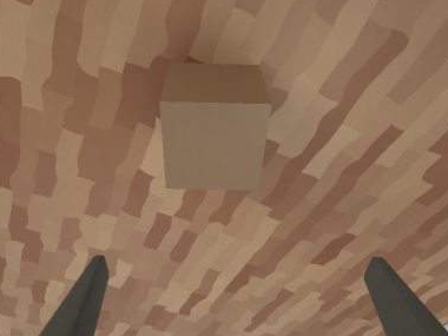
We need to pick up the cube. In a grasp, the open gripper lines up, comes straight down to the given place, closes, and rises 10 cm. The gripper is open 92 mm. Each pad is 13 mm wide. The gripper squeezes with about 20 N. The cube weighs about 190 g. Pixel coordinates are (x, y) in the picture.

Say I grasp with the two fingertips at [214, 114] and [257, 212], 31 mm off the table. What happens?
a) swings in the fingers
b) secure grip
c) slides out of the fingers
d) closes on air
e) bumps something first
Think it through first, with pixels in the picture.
Way in: a finger hits the cube at [222, 133].
Answer: e
